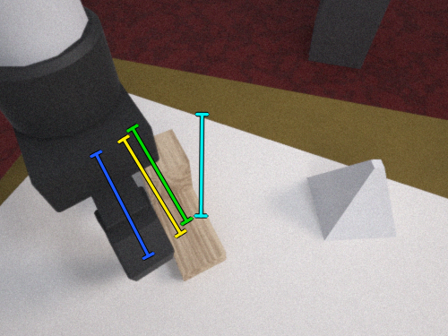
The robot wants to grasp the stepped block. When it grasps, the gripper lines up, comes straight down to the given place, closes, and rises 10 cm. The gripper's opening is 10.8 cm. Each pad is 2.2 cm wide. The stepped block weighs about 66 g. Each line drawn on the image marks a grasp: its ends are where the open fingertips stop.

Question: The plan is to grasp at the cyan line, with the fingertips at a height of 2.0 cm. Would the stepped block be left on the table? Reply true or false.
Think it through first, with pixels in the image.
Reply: Open fingertips: (202, 114) and (201, 215)
Way in: clear.
The fingers overlap it by 3.9 cm from their tips.
They only catch its edge, so the first finger pushes it aside.
Answer: true
